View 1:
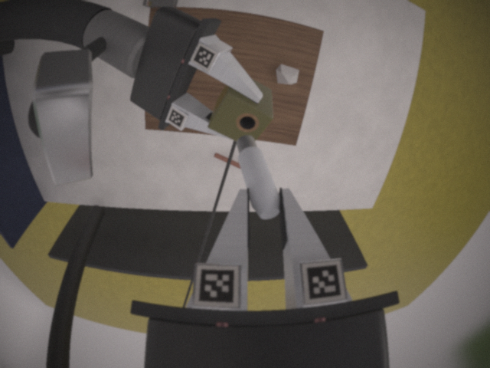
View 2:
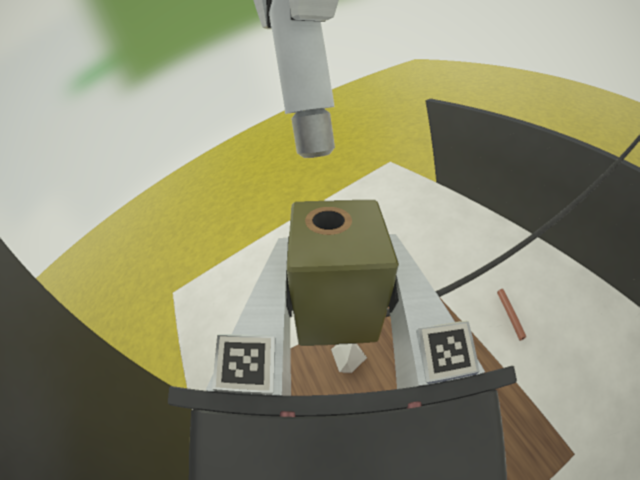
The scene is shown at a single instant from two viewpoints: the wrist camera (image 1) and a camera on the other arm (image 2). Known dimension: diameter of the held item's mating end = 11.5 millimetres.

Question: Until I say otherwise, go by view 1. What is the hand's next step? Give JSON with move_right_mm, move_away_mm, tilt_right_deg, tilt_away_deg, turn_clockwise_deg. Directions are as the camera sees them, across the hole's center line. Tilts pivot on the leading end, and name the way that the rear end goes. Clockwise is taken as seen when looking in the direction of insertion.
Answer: {"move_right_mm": 0.3, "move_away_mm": 4.1, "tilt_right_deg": -17, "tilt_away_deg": -1, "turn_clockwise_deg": 0}
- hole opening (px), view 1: x=247, y=122
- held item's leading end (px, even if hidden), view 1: x=244, y=140
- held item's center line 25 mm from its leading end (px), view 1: x=255, y=170
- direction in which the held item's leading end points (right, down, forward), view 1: [-0.21, -0.76, 0.62]
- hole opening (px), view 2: x=328, y=219
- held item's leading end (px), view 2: x=316, y=155
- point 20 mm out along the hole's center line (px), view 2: x=328, y=169
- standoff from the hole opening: 25.9 mm
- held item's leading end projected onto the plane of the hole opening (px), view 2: x=318, y=223
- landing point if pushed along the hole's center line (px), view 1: x=247, y=118

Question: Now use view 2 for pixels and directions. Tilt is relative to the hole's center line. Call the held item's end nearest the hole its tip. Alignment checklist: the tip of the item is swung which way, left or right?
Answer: right
